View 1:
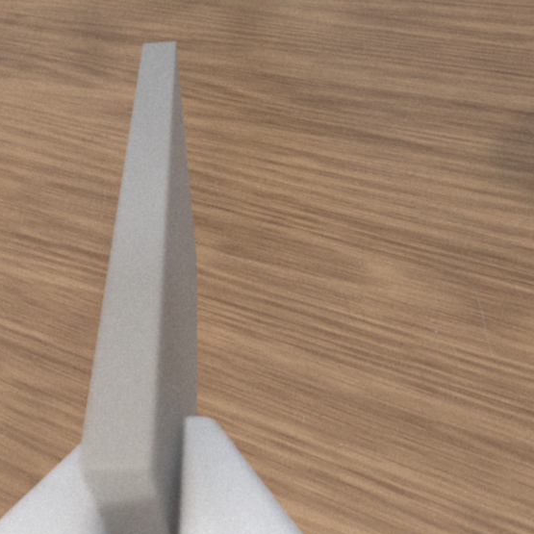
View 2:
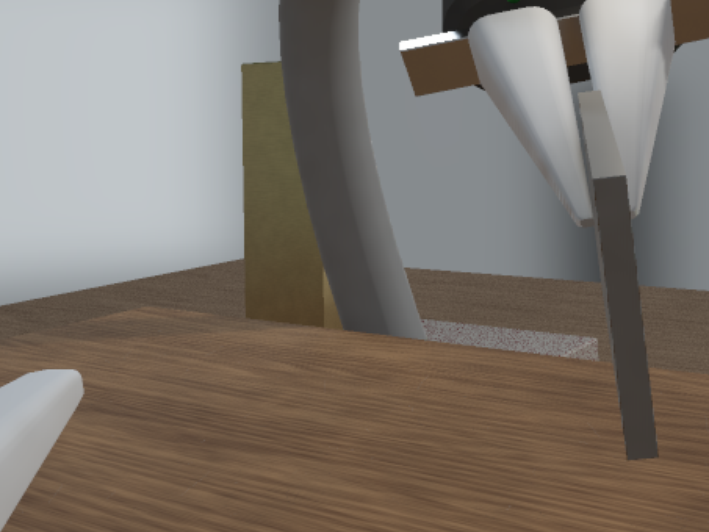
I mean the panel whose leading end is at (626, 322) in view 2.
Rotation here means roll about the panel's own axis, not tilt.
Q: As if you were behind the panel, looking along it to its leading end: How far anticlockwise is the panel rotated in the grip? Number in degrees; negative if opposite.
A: +4
